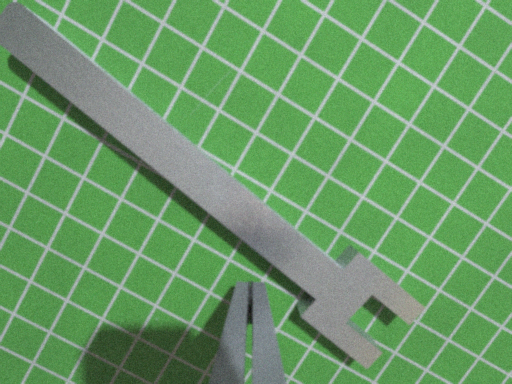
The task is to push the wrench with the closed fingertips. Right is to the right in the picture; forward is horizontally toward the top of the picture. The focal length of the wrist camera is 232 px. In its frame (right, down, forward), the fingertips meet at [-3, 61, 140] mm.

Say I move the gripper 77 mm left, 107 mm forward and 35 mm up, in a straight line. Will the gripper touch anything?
No.
